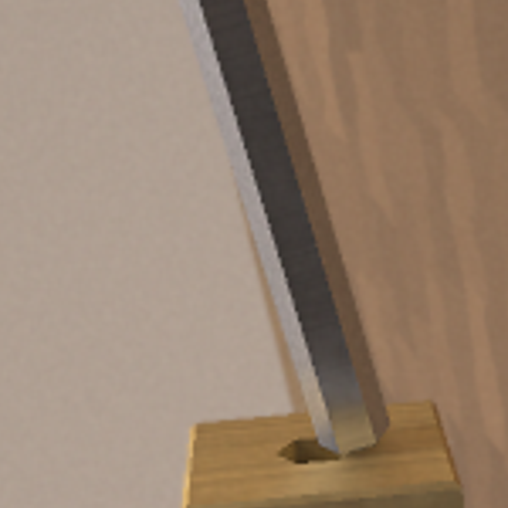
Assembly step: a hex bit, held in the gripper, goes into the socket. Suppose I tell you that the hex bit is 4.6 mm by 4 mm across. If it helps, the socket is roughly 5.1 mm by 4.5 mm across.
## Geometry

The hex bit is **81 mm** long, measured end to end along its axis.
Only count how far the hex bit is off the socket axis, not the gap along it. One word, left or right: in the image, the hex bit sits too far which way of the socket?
right
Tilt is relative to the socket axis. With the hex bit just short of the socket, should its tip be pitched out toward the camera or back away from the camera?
Out toward the camera
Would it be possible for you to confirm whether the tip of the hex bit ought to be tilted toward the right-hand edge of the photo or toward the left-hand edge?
It ought to be tilted toward the left-hand edge.
